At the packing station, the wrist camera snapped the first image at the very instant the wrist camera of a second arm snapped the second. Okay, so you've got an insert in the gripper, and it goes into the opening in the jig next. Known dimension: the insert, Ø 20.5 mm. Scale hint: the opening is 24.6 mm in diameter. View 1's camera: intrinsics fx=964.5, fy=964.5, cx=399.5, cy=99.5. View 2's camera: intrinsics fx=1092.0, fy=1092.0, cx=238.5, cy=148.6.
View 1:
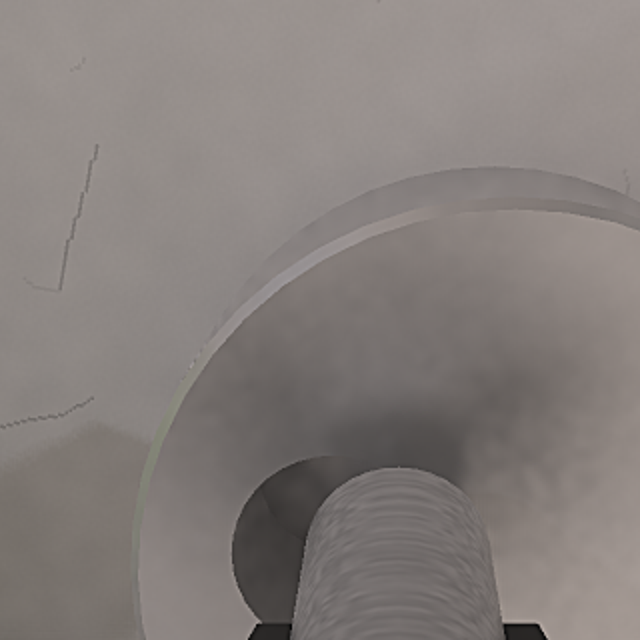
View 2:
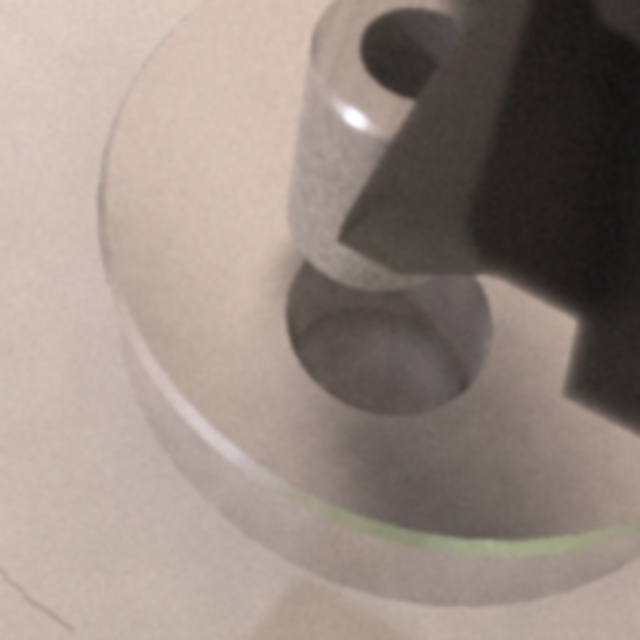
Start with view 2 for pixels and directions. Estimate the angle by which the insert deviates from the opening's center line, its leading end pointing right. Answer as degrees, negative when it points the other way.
-2
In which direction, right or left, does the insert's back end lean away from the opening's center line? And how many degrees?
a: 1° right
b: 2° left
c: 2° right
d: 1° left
c
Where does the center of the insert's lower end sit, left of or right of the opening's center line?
left
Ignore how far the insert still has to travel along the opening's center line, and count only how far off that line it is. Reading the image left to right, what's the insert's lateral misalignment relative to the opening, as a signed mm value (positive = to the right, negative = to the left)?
-4.4 mm
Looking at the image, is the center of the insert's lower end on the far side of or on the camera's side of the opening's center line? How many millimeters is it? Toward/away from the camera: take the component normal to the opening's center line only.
far side, 8.2 mm
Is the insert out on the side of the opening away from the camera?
Yes
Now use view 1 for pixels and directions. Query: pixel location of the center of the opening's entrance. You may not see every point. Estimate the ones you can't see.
[333, 554]
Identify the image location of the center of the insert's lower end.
[397, 554]
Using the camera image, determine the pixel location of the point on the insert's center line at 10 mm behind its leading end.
[397, 613]
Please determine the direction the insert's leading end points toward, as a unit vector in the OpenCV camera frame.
[0.00, -0.12, 0.99]
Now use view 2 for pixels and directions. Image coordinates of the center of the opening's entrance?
[388, 316]
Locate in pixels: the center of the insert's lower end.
[373, 211]
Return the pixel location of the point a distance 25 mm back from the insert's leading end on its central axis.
[411, 81]
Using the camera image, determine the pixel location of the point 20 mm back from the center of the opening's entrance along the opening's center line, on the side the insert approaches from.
[411, 231]
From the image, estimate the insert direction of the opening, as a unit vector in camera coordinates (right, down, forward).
[0.00, 0.57, 0.82]
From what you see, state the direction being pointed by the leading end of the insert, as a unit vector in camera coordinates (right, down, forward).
[-0.04, 0.55, 0.83]
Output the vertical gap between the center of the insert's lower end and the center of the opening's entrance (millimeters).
9.1 mm
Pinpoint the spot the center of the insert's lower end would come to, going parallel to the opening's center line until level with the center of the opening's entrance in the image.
[366, 249]
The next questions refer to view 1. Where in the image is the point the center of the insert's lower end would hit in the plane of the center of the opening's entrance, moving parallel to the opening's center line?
[397, 513]
